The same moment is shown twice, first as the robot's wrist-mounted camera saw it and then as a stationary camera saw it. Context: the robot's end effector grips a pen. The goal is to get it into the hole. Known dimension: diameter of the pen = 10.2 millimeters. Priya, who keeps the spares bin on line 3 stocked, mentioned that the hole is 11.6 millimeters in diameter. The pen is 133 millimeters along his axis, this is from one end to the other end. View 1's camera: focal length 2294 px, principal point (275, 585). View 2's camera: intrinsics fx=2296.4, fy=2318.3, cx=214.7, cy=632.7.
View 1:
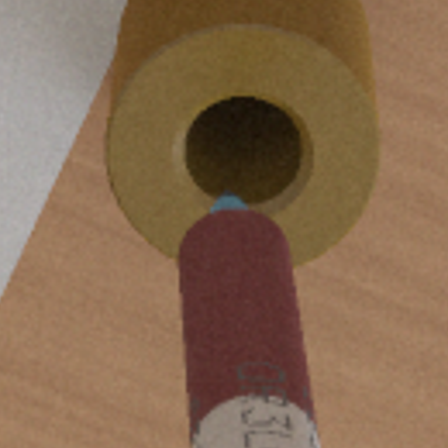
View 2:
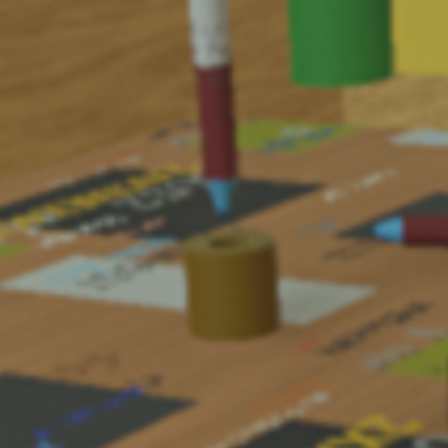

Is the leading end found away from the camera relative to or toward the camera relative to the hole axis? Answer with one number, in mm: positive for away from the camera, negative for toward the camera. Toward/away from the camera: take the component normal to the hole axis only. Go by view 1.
1.4
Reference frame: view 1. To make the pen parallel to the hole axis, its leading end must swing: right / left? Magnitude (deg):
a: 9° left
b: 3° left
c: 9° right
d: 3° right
d
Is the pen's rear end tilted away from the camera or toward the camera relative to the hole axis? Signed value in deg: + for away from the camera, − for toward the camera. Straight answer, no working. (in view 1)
0
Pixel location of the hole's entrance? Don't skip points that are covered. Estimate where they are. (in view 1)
(243, 156)
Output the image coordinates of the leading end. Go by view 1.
(227, 195)
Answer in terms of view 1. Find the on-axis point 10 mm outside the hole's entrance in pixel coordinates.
(242, 204)
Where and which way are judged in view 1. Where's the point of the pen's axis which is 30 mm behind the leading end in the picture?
(245, 357)
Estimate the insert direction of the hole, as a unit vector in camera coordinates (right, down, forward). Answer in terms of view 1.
[-0.01, -0.59, 0.81]
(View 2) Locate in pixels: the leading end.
(224, 220)
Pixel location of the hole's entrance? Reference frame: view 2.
(229, 241)
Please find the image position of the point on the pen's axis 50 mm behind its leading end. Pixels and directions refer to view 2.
(211, 40)
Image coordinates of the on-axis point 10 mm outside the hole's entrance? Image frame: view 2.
(227, 206)
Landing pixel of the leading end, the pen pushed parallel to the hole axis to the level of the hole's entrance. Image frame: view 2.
(226, 240)
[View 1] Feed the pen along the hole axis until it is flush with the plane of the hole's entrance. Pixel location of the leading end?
(227, 169)
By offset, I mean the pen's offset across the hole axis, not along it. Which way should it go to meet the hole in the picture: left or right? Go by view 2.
Right
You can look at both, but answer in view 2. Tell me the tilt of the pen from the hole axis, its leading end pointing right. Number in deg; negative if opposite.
1
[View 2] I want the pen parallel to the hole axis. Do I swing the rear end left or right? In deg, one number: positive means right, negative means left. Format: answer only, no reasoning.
1
